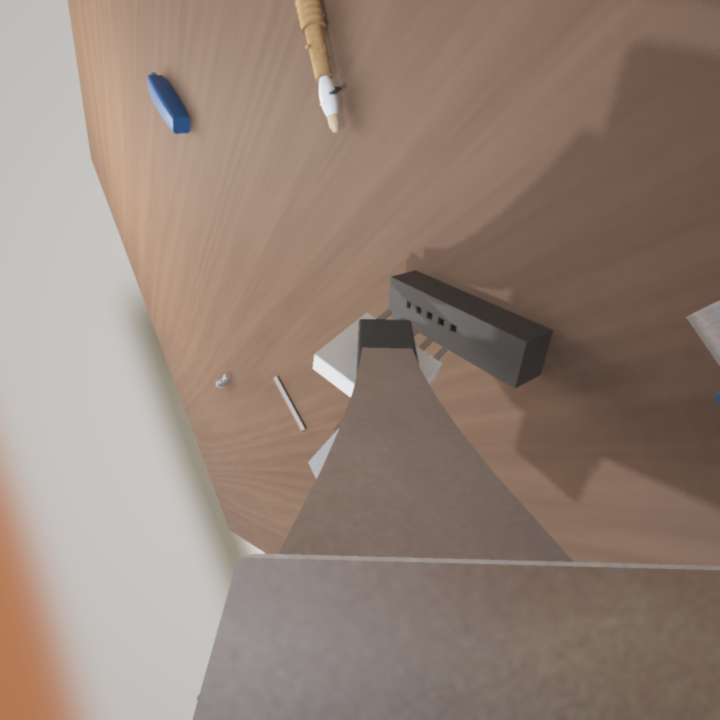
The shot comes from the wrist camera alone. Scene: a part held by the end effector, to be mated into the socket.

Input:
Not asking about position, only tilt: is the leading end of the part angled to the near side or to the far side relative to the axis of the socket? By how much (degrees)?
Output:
far side, 7°
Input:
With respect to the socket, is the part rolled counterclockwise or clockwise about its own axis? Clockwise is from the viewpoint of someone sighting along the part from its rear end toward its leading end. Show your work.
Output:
Across its leading end, its midline runs from [387, 310] to [447, 349]
Matched to the socket, that would run from [387, 319] to [450, 340]
So it's rolled about 19° clockwise
=> clockwise
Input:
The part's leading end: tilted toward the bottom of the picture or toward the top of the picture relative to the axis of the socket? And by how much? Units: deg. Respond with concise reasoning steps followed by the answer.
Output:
Leading end at [417, 329]
30 mm back along its center line: [353, 388]
If it were straight, that would be at [331, 359]
The difference has a component of 34.4 px toward the bottom of the picture
At about 3.86 px/mm, that's 34.4 / 3.86 = 8.9 mm
Its rear end leans asin(8.9 / 30) = 17° that way, so its leading end points toward the top of the picture
=> up, 17°
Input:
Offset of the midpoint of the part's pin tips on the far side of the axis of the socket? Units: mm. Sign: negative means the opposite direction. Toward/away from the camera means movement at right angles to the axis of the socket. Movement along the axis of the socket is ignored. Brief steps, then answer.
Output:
Leading end at [417, 329], socket at [429, 316]
Gap along the axis ≈ 9.0 mm
Pushed straight in, it lands at [438, 321]
Its miss has a component of 7.4 px to the near side
Scale that way ≈ 2.15 px/mm
Offset = 7.4 / 2.15 = 3.4 mm
=> -3.4
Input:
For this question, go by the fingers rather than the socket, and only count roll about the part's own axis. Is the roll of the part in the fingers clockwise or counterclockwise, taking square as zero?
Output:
clockwise
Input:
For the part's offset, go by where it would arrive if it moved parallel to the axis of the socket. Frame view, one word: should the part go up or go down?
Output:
up
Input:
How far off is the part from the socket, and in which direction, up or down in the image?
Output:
2.7 mm down
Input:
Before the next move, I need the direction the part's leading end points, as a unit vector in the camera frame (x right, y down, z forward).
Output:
[0.62, -0.54, 0.57]
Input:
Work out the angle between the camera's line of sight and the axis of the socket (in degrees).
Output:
50°
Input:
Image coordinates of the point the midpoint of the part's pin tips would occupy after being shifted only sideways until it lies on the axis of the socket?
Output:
[407, 323]
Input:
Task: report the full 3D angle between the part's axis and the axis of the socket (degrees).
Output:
19°
